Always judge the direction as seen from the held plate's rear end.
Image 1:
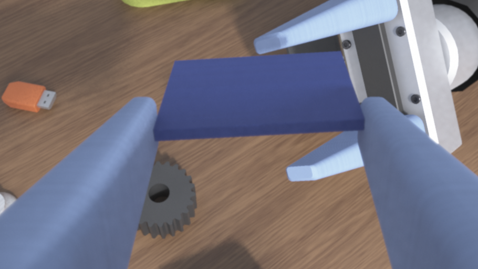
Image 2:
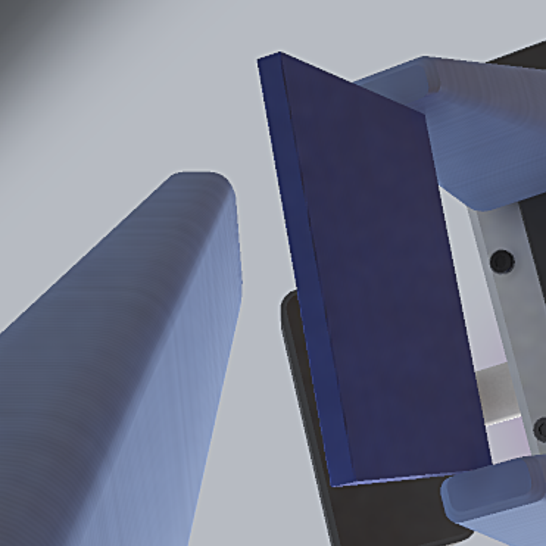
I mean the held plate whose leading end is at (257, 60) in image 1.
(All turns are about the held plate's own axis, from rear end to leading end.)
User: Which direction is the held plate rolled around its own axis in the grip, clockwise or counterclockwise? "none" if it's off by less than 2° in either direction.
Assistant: counterclockwise

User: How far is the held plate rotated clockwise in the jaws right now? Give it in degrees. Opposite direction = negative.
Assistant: -3.6

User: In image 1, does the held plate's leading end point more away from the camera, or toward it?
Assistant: away

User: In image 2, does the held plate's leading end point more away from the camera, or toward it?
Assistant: toward
